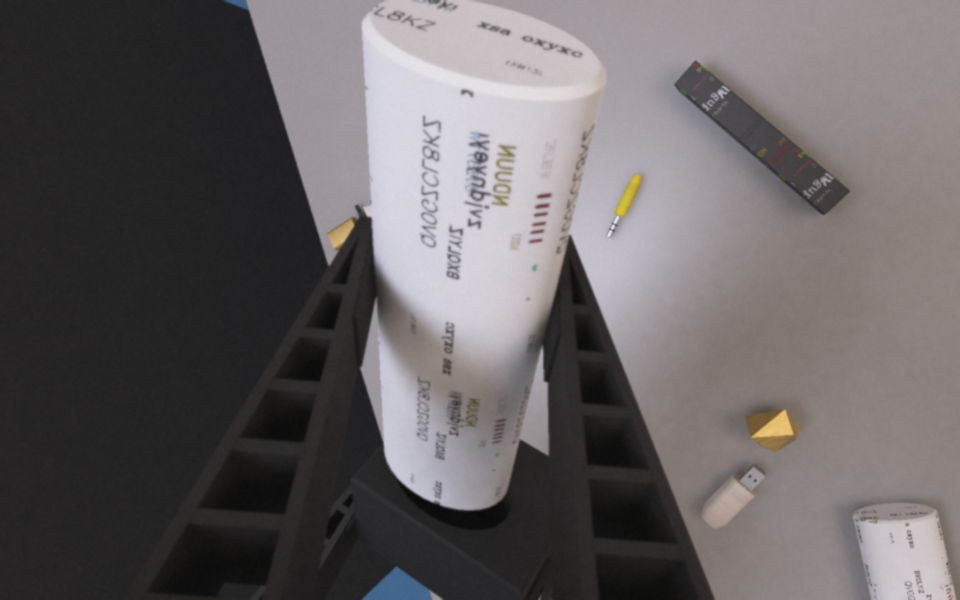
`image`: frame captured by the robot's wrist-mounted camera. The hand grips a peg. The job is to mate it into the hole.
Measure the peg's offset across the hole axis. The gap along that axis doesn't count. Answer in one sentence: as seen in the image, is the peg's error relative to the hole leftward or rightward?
Its error is leftward.
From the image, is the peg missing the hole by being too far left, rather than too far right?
Yes
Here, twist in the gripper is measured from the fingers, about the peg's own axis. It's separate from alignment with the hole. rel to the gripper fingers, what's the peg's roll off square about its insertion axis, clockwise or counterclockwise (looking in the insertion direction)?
clockwise
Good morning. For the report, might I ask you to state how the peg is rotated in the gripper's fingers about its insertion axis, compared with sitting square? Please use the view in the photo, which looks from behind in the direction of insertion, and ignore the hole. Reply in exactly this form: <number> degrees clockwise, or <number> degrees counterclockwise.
24 degrees clockwise
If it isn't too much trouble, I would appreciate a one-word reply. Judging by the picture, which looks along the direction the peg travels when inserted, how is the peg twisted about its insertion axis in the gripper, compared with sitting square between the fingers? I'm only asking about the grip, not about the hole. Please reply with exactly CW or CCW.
CW
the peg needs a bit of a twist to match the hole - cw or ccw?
cw
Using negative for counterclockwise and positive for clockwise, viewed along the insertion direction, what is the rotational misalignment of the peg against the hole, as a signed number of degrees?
-6°
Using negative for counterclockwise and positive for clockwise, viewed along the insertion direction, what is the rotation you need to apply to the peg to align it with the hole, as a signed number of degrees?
+6°
